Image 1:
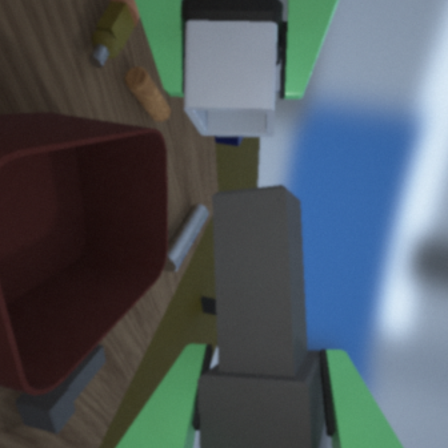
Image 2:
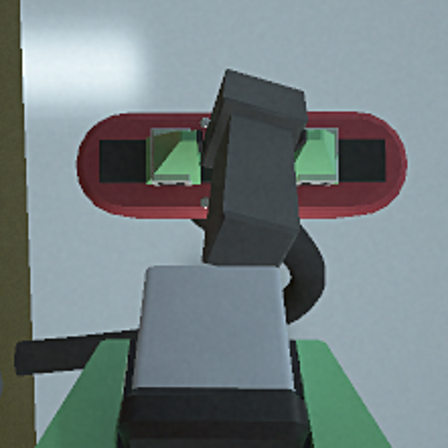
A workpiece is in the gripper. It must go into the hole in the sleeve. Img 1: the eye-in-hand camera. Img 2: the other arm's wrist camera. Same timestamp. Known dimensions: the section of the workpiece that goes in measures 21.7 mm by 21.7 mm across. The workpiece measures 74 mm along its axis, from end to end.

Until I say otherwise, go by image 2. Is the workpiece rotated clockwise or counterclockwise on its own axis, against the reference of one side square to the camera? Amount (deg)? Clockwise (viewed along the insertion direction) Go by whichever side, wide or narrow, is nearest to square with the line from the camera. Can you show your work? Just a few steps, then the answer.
Across its tip, its midline runs from [215, 241] to [281, 258]
Square to the camera, that would run from [214, 248] to [284, 251]
So it's rolled about 18° counterclockwise
Answer: 18 degrees counterclockwise
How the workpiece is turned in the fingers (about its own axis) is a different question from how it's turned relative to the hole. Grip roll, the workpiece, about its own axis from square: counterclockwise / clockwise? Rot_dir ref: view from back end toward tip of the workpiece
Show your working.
Across its tip, its midline runs from [215, 241] to [281, 258]
Square in the fingers, that would run from [214, 247] to [284, 251]
So it's rolled about 16° counterclockwise
Answer: counterclockwise
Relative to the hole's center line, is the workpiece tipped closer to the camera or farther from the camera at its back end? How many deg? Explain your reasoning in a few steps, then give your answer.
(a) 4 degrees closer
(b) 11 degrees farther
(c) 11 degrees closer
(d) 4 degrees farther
Tip at [248, 249]
50 mm back along its center line: [251, 147]
If it were straight, that would be at [240, 138]
The difference has a component of 8.6 px farther from the camera
At about 2.24 px/mm, that's 8.6 / 2.24 = 3.8 mm
Its back end leans asin(3.8 / 50) = 4° that way, so its tip points closer to the camera
Answer: d
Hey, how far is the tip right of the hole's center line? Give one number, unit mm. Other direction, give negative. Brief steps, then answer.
Tip at [248, 249], hole at [212, 304]
Gap along the axis ≈ 25.4 mm
Pushed straight in, it lands at [254, 332]
Its miss has a component of 40.9 px right
Scale that way ≈ 4.32 px/mm
Offset = 40.9 / 4.32 = 9.5 mm
Answer: 9.5
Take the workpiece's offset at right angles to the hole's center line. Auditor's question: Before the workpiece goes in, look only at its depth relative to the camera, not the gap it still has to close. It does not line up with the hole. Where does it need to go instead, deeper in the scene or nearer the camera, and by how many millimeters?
Nearer the camera, 12.2 mm
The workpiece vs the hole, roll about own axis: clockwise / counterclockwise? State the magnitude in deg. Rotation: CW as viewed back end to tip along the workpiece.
16 degrees counterclockwise
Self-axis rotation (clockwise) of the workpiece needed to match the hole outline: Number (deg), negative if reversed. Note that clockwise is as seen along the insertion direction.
16
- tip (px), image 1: [259, 194]
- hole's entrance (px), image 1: [233, 123]
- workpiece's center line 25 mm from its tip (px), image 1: [262, 275]
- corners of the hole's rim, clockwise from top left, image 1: [194, 110], [264, 112], [265, 134], [207, 133]
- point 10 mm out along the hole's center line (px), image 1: [232, 153]
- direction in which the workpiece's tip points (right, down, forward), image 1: [-0.04, -1.00, 0.04]
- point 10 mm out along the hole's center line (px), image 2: [212, 268]
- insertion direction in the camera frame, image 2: [-0.02, 0.69, -0.72]
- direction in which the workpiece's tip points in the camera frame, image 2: [-0.09, 0.64, -0.77]
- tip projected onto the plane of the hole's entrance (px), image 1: [262, 111]
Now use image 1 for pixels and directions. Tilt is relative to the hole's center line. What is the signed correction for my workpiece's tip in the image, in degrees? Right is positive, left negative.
4°
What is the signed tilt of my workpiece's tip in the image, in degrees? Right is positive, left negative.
-4°
